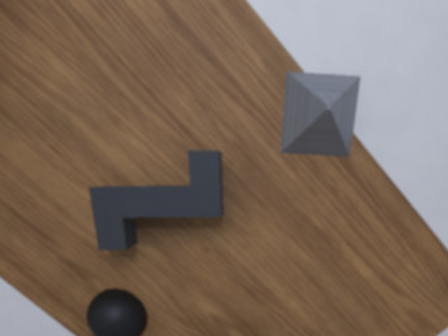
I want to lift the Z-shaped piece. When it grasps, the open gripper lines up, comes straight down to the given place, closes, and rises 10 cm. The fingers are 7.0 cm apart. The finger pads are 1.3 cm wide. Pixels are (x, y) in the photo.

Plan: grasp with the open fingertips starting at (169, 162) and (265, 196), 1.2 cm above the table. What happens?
It's held firmly, and lifts cleanly.
